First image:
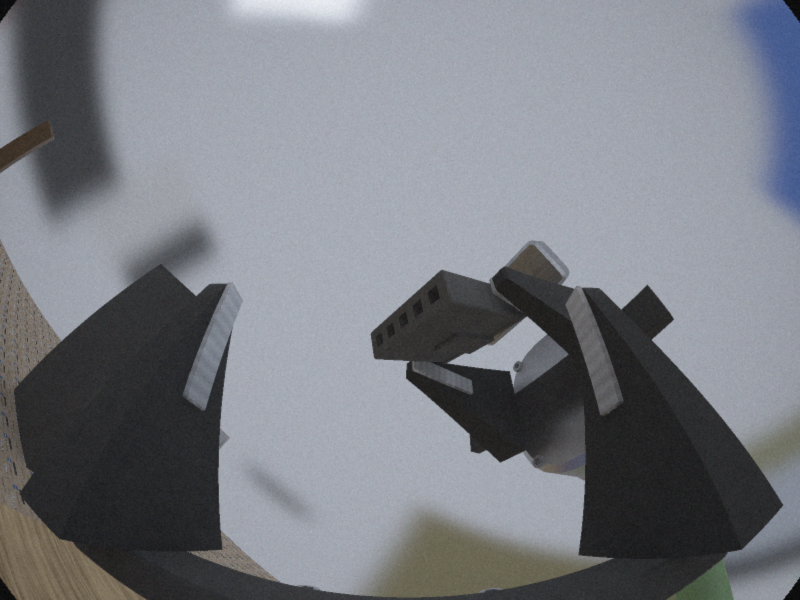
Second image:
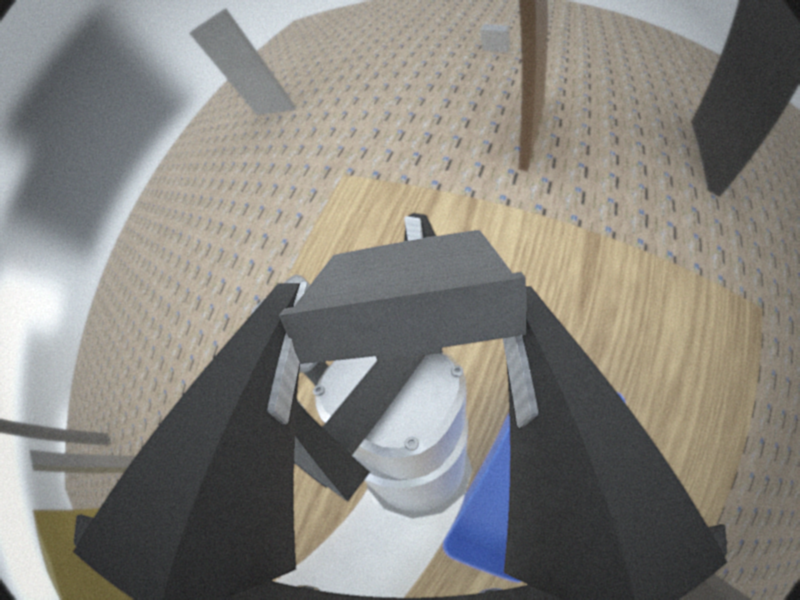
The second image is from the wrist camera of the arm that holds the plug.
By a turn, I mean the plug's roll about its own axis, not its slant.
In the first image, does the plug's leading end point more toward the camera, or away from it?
Toward
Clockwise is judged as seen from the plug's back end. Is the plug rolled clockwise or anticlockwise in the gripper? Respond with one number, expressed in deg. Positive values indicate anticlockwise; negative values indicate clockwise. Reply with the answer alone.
12
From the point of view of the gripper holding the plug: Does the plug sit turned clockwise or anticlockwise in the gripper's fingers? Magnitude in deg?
Anticlockwise, 12°
